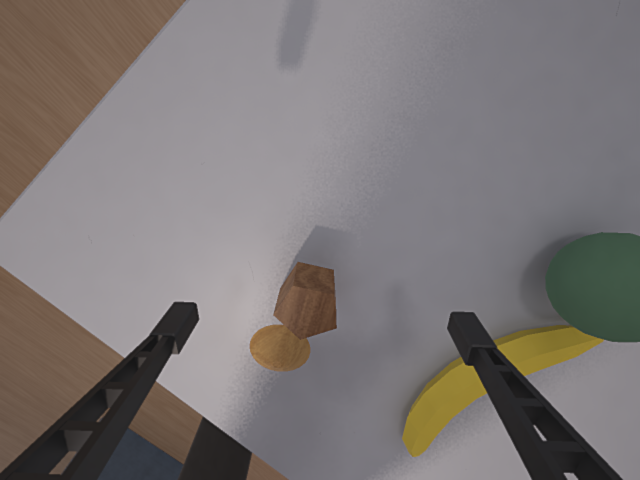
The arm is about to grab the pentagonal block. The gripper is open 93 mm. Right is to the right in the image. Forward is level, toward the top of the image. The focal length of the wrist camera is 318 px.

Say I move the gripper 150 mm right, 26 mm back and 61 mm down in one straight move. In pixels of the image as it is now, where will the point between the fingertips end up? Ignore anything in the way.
(588, 290)

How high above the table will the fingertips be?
23 mm

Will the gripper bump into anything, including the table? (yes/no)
yes

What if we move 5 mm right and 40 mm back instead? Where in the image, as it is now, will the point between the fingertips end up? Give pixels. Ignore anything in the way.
(333, 393)

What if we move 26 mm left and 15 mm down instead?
(260, 291)

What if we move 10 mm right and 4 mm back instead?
(348, 324)

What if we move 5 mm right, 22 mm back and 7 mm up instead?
(334, 373)

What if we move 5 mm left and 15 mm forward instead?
(309, 281)

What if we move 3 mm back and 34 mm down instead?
(324, 276)
